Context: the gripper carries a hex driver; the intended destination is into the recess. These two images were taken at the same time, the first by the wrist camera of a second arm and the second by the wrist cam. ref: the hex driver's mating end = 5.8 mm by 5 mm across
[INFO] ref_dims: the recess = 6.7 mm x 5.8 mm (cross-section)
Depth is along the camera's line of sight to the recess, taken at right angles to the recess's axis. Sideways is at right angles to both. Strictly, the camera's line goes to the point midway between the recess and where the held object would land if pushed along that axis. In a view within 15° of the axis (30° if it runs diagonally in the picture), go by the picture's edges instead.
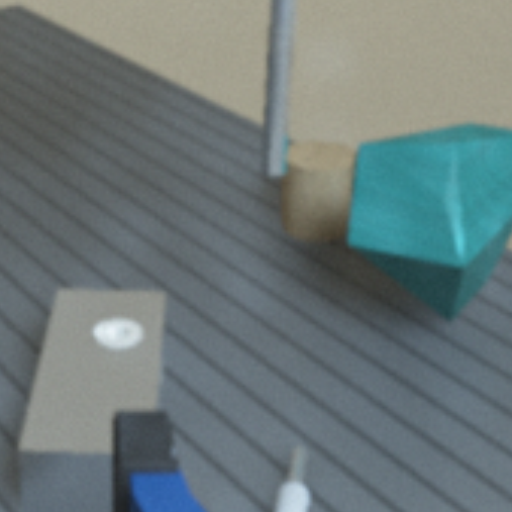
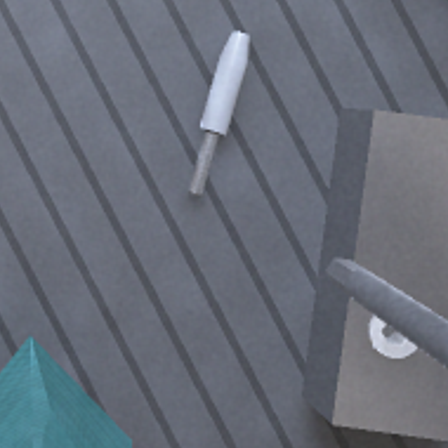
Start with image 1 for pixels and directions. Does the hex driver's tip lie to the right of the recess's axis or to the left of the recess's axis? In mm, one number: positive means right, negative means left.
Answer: 37.7
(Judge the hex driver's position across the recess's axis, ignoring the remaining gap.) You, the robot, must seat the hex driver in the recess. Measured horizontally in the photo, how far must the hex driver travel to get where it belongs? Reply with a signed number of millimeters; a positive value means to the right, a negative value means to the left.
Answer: -37.7 mm
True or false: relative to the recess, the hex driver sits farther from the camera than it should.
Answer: False
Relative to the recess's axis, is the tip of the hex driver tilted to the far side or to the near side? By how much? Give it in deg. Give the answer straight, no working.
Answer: near side, 4 degrees
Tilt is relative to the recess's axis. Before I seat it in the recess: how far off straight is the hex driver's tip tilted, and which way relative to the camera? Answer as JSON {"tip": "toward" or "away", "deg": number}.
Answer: {"tip": "toward", "deg": 4}
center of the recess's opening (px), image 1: [118, 331]
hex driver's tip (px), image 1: [273, 173]
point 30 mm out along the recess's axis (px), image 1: [116, 232]
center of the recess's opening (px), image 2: [396, 332]
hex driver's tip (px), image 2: [340, 271]
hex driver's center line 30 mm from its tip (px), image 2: [411, 319]
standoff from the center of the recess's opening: 55.8 mm
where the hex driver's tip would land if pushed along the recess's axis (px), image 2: [254, 228]
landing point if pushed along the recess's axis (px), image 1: [260, 377]
